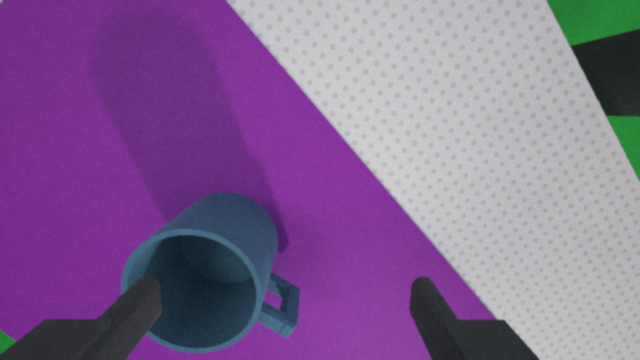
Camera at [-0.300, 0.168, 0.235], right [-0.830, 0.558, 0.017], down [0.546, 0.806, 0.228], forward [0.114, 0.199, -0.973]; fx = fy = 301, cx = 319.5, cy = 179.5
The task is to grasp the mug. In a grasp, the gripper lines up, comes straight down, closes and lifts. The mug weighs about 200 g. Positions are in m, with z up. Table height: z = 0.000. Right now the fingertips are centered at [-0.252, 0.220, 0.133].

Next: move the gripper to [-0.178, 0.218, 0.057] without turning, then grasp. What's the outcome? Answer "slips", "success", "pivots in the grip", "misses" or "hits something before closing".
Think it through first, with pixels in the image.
Open fingertips: [130, 280] and [276, 280]
Their height above the table: 0.057 m
Way in: clear.
The fingers overlap it by 0.019 m from their tips.
Width at the pads: 0.081 m
Once gripped, the pads press on it head-on.
Weight: about 200 g
Center of mass: [223, 261], 0.006 m horizontally from the middle of where it's gripped
The pads can hold that.
Answer: success
